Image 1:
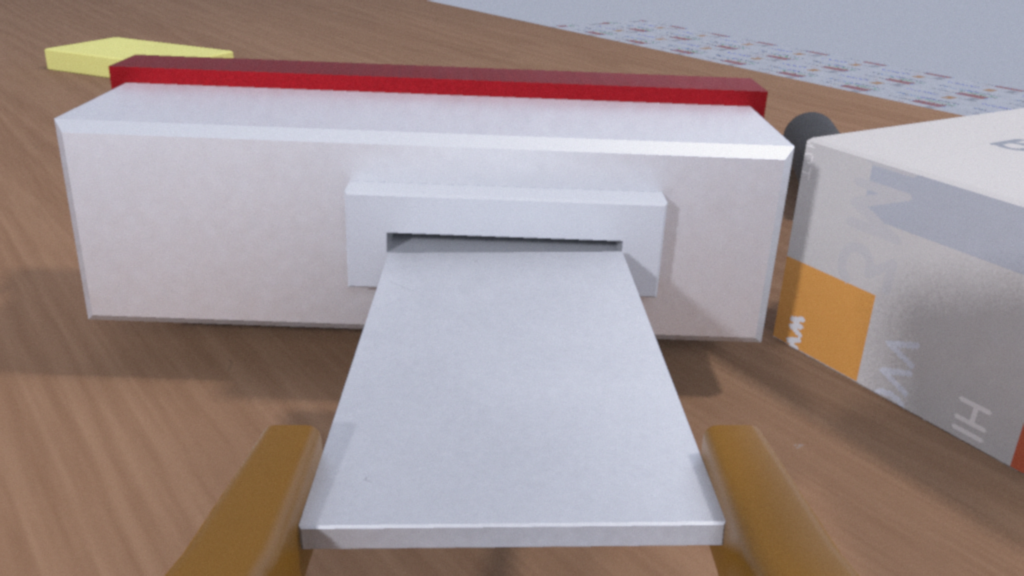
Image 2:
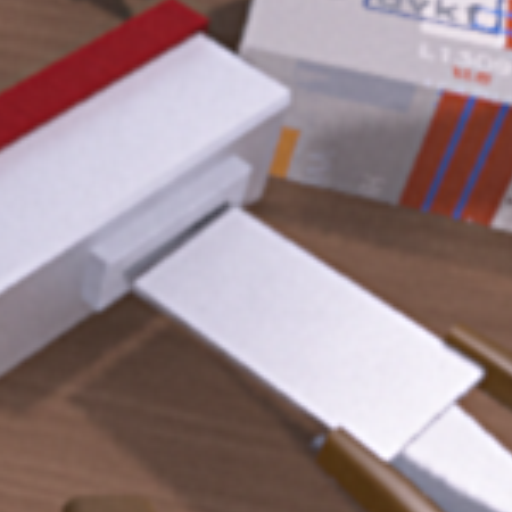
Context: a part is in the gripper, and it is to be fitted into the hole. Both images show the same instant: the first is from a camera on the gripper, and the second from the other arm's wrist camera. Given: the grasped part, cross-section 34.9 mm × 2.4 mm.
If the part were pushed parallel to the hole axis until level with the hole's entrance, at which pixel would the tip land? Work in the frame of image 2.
(176, 241)
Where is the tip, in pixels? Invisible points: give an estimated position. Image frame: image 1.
(505, 259)
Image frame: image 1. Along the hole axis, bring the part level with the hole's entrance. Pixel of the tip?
(505, 253)
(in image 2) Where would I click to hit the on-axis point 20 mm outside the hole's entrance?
(245, 289)
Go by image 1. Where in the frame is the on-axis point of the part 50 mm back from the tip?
(510, 435)
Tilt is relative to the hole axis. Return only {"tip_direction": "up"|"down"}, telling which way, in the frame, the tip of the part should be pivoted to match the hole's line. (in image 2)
{"tip_direction": "up"}
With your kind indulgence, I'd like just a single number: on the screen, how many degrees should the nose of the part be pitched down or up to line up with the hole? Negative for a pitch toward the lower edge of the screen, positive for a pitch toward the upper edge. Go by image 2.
+2°
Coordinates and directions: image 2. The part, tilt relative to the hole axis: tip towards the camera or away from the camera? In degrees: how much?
Away, 1°
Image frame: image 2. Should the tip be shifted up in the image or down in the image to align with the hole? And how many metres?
Up, 0.0006 m
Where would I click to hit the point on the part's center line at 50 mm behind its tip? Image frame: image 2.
(369, 375)
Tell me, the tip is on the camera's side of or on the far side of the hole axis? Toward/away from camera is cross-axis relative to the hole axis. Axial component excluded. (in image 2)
Far side
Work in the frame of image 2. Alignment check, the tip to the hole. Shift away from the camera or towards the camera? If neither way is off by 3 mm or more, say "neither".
neither
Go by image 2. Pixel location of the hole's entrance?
(177, 238)
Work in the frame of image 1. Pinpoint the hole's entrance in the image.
(504, 246)
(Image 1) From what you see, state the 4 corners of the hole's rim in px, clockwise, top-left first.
(386, 232), (623, 240), (621, 260), (386, 252)
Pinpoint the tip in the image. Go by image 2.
(184, 247)
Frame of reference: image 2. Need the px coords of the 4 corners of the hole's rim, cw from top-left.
(124, 270), (230, 198), (227, 208), (121, 280)
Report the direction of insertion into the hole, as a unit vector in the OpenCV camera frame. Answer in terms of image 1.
[0.00, -0.41, 0.91]
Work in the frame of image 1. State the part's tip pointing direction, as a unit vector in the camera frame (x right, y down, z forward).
[-0.02, -0.38, 0.93]
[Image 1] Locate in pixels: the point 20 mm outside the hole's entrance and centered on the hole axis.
(503, 301)
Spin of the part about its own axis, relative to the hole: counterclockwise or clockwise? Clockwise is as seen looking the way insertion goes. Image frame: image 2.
Counterclockwise
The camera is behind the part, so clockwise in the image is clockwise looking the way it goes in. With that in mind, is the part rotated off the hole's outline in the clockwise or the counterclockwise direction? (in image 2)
It's rotated off in the counterclockwise direction.
